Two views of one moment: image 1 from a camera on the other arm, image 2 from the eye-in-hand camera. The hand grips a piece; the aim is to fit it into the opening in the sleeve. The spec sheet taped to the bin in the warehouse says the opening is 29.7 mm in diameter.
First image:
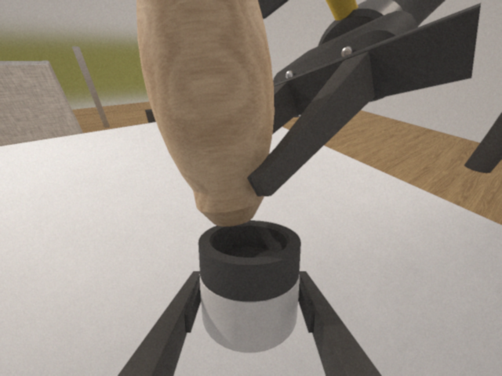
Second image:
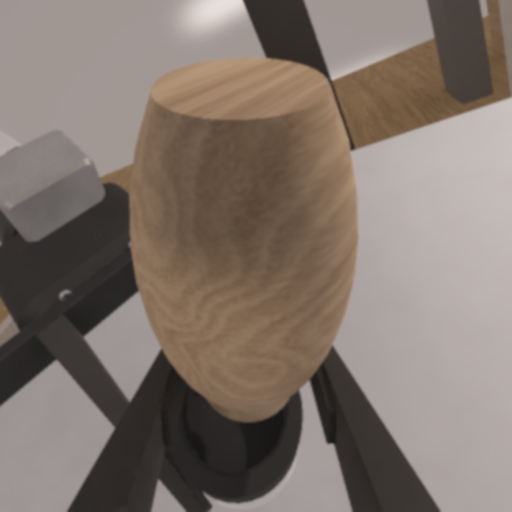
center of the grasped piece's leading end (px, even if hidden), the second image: [247, 379]
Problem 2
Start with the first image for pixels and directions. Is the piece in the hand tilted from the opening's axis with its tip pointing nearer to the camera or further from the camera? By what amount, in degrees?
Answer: further, 2.5°
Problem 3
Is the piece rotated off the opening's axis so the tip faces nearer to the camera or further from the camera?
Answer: further
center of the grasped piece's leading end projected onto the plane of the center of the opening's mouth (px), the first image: [233, 236]
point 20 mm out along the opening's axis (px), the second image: [225, 382]
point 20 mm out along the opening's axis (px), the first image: [249, 187]
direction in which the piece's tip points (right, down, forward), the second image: [0.03, 0.81, 0.59]
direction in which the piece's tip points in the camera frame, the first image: [0.13, 0.96, 0.24]
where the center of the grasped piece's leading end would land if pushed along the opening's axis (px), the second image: [249, 389]
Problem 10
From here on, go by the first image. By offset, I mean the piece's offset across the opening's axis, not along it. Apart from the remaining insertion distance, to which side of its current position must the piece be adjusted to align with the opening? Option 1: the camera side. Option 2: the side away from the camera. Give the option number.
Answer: 1
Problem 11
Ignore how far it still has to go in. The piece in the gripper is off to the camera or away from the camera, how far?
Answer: Away from the camera, 0.9 mm.
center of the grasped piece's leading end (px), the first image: [233, 217]
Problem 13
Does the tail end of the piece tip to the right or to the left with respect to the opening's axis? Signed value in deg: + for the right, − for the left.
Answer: -7.7
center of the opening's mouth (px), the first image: [249, 237]
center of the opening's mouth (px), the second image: [232, 405]
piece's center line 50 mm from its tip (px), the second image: [244, 256]
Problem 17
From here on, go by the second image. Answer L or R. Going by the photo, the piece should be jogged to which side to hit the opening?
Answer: L
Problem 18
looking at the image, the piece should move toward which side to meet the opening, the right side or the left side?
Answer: the left side
